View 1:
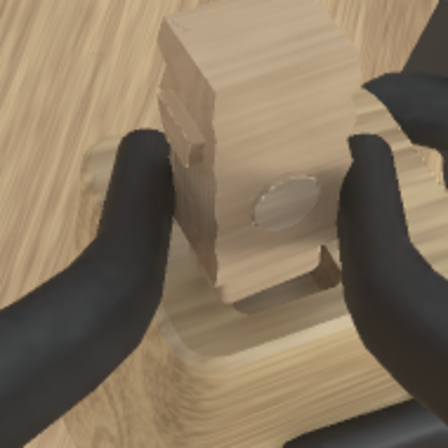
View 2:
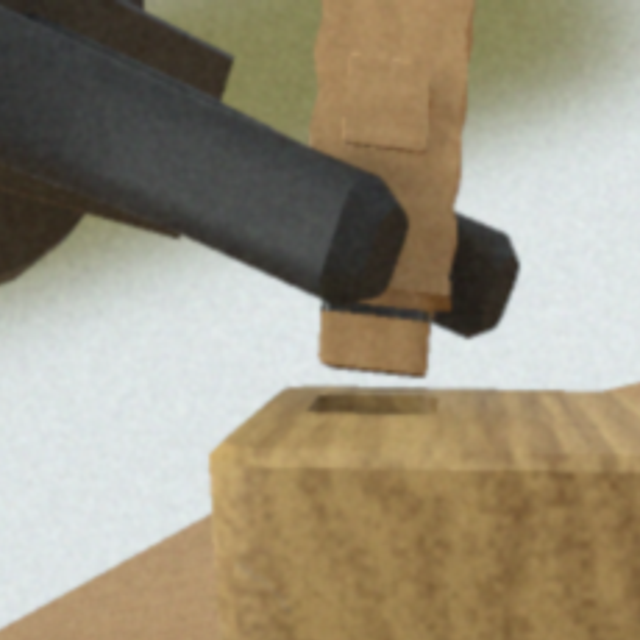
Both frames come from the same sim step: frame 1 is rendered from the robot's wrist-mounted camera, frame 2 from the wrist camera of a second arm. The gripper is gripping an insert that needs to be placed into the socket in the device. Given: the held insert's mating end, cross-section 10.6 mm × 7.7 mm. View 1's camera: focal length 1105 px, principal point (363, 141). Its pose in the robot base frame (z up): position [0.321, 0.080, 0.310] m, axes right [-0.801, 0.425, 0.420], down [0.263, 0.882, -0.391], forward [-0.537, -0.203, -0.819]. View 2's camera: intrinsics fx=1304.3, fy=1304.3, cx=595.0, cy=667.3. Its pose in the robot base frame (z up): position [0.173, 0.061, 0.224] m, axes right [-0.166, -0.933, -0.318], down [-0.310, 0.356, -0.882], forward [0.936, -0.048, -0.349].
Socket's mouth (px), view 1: (274, 263)
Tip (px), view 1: (254, 258)
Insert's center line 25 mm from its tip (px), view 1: (258, 62)
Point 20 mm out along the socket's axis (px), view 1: (317, 123)
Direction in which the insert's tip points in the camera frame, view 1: [-0.08, 0.70, 0.71]
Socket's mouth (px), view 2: (375, 403)
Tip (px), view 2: (374, 371)
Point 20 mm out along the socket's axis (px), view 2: (368, 114)
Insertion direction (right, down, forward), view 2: [-0.03, 0.95, 0.31]
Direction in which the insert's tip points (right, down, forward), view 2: [-0.10, 0.98, 0.17]
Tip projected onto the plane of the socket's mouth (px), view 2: (375, 399)
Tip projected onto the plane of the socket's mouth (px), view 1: (250, 272)
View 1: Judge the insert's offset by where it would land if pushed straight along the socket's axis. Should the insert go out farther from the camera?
Yes
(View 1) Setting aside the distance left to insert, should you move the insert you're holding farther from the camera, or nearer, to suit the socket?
Farther
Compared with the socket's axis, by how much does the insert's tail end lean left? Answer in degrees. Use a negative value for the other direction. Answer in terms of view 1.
9
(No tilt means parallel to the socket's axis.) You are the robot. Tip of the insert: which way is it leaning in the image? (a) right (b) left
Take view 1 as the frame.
a
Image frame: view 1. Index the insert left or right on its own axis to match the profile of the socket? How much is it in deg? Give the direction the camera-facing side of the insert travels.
0°
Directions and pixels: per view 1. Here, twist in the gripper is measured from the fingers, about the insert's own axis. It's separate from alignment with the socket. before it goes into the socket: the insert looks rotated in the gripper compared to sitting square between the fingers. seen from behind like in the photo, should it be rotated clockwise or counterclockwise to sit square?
clockwise
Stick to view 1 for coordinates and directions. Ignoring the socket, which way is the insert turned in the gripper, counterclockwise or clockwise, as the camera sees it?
It's turned counterclockwise in the gripper.
